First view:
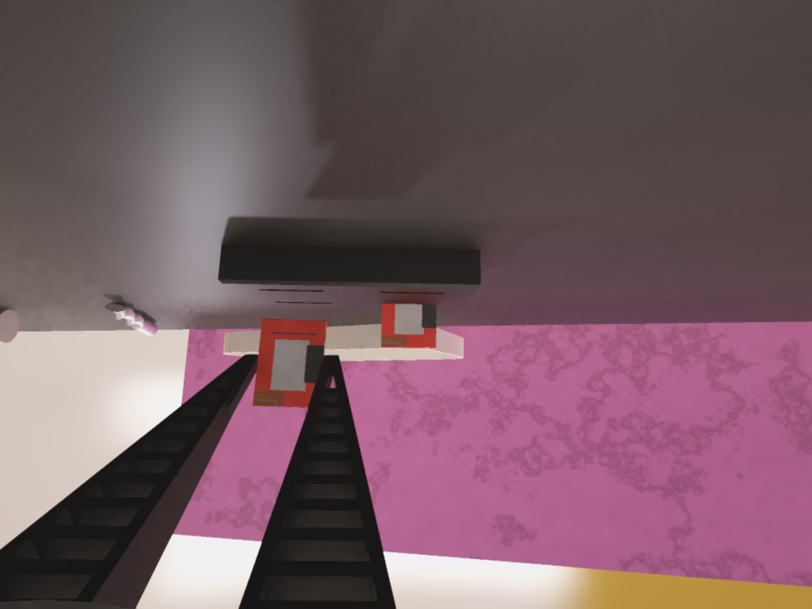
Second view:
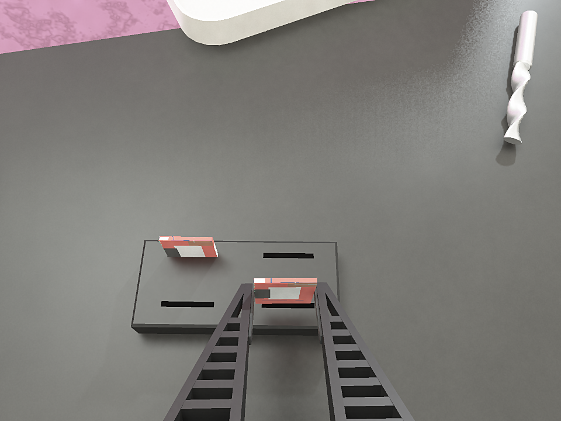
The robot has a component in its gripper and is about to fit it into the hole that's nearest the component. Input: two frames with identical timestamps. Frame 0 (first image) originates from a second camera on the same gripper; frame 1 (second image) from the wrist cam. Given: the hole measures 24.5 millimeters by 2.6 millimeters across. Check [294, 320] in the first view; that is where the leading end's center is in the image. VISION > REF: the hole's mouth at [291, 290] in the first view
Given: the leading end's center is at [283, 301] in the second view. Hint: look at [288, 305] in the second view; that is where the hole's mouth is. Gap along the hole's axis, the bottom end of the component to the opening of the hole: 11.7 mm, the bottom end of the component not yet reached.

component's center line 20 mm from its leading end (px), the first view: [289, 373]
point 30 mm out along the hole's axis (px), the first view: [286, 369]
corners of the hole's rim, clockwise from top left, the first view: [258, 289], [322, 290], [323, 291], [260, 290]
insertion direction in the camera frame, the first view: [0.01, -0.98, 0.20]
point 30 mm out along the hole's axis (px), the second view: [289, 285]
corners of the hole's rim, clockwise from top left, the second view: [261, 302], [314, 302], [314, 308], [261, 307]
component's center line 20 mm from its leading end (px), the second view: [284, 288]
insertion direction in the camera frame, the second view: [0.00, 0.46, 0.89]
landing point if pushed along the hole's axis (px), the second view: [282, 308]
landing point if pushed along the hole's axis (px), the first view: [296, 289]

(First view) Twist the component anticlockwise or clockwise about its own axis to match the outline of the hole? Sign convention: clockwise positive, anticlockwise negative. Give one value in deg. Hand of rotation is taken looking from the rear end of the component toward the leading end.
1

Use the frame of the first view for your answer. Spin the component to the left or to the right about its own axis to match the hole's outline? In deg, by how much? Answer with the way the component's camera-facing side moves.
1° right

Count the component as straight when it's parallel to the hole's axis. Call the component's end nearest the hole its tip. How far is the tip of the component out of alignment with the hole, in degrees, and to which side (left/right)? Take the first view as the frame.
2 degrees, right

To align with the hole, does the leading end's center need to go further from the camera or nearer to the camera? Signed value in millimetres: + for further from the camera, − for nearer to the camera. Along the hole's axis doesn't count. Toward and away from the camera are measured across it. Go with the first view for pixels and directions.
2

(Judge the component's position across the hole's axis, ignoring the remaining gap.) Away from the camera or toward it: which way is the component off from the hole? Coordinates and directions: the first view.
toward

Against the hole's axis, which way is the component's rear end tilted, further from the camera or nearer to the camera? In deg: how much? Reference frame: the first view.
2° nearer

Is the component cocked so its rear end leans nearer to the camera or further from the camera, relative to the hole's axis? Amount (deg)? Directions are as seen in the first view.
2° nearer

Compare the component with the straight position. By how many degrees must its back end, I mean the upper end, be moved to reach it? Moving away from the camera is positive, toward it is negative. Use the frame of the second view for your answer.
+2°

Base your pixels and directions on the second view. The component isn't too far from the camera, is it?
No, it isn't.

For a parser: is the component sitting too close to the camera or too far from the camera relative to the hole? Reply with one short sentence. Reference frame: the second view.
It is too close to the camera.

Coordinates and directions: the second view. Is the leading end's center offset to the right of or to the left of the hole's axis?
left

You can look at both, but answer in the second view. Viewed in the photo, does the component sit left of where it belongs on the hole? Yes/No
Yes
